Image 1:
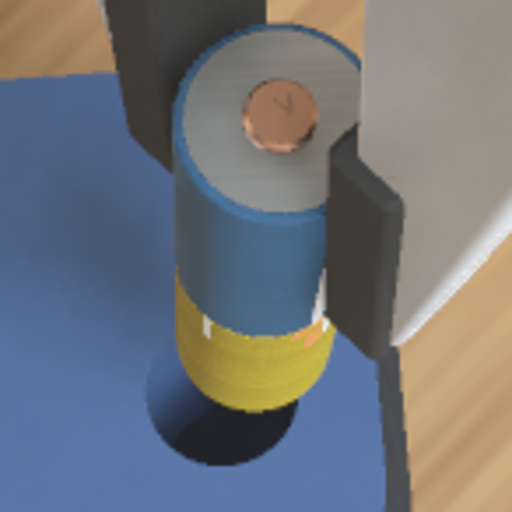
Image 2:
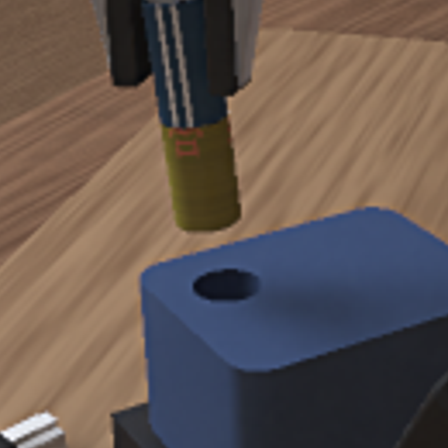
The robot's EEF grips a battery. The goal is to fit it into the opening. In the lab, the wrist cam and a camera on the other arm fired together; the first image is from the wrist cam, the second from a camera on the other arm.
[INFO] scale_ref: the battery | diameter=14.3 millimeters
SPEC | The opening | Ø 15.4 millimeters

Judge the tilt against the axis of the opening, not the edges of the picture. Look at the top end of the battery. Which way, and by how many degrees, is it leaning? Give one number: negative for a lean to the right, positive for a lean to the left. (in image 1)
-3°
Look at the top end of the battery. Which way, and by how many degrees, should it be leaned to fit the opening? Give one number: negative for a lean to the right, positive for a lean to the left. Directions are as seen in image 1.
+3°
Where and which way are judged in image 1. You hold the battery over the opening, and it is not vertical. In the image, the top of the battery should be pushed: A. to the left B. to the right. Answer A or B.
A
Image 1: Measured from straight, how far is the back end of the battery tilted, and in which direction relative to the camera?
4°, toward the camera
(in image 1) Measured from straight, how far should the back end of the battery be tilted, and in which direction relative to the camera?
4°, away from the camera
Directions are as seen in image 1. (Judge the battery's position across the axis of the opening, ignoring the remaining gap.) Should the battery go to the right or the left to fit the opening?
It should go to the left.
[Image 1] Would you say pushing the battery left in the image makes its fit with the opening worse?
No
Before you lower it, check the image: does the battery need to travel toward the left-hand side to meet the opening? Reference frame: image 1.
Yes
